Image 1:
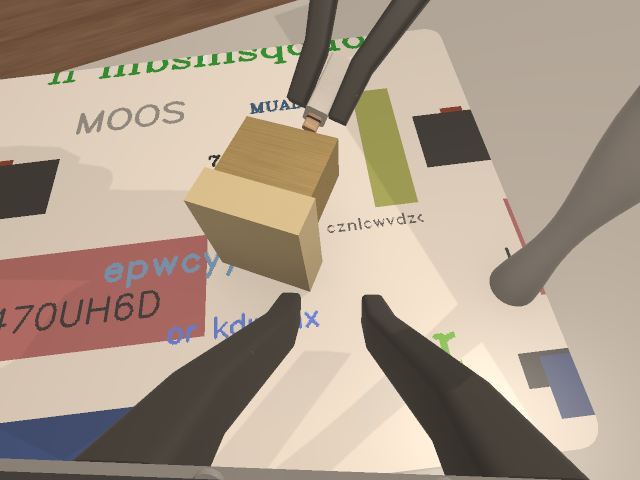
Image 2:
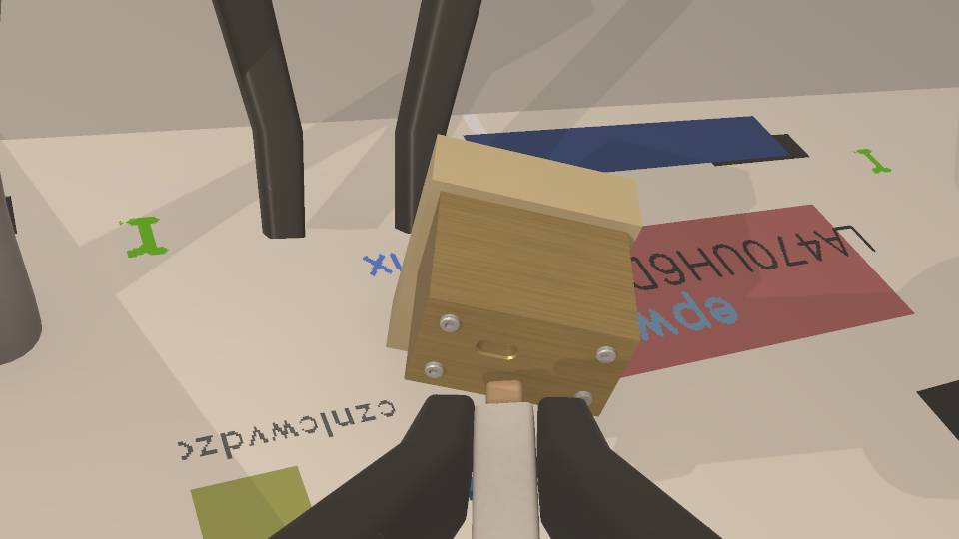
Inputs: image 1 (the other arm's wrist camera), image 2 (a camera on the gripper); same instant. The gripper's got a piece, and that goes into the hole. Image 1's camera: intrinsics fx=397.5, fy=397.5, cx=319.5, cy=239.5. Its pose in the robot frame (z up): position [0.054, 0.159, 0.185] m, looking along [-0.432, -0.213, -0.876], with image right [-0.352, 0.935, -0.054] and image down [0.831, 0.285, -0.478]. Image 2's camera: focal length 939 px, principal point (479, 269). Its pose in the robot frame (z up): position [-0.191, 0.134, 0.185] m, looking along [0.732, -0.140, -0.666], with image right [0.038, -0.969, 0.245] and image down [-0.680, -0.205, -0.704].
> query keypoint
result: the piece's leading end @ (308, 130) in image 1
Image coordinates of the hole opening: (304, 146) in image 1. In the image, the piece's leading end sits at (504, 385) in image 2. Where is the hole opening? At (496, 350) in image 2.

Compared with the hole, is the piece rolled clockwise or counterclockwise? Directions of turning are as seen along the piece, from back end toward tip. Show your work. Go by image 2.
Across its tip, its midline runs from (486, 386) to (522, 384)
Matched to the hole, that would run from (486, 382) to (521, 388)
So it's rolled about 19° counterclockwise
Final answer: Counterclockwise
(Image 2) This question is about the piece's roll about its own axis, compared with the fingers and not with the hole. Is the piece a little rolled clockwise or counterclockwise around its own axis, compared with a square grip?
Counterclockwise
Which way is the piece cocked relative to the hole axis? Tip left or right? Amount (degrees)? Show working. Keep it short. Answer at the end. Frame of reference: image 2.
Tip at (504, 385)
30 mm back along its center line: (506, 514)
If it were straight, that would be at (501, 516)
The difference has a component of 4.9 px right
At about 5.68 px/mm, that's 4.9 / 5.68 = 0.9 mm
Its back end leans asin(0.9 / 30) = 2° that way, so its tip points left
Final answer: Left, 2°
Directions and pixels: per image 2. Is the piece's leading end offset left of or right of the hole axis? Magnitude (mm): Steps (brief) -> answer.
Tip at (504, 385), hole at (496, 350)
Gap along the axis ≈ 9.7 mm
Pushed straight in, it lands at (505, 349)
Its miss has a component of 8.3 px right
Scale that way ≈ 4.82 px/mm
Offset = 8.3 / 4.82 = 1.7 mm
Final answer: Right, 1.7 mm
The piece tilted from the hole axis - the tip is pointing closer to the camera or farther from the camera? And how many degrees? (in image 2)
Farther, 1°
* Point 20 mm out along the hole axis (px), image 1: (319, 116)
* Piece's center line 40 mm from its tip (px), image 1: (334, 73)
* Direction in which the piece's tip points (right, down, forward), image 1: [-0.33, 0.85, -0.42]
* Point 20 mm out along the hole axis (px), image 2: (494, 427)
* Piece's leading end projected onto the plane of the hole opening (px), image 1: (301, 144)
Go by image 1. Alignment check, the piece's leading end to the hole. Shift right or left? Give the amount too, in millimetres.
Right, 1.7 mm
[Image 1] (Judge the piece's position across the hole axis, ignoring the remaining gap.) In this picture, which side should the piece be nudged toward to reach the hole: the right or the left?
It should be nudged toward the right.
